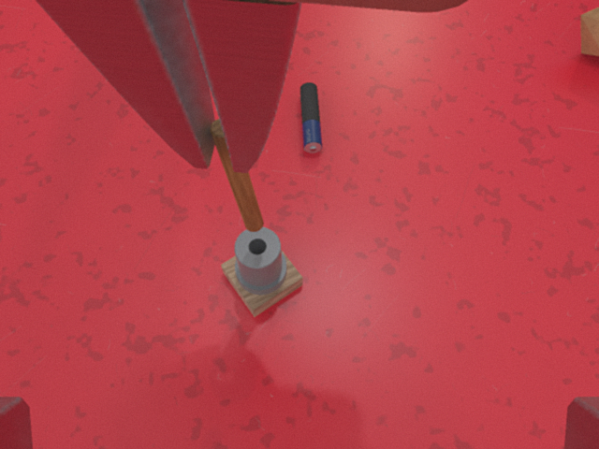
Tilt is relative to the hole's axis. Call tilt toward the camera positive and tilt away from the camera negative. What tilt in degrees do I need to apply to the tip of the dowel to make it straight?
-2°
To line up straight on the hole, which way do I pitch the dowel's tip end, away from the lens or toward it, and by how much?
Away from the lens, 2°
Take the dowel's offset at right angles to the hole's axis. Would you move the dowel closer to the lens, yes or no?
Yes
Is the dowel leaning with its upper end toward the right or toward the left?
Its upper end is leaning toward the left.
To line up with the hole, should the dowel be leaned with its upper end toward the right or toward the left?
Its upper end should be leaned toward the right.
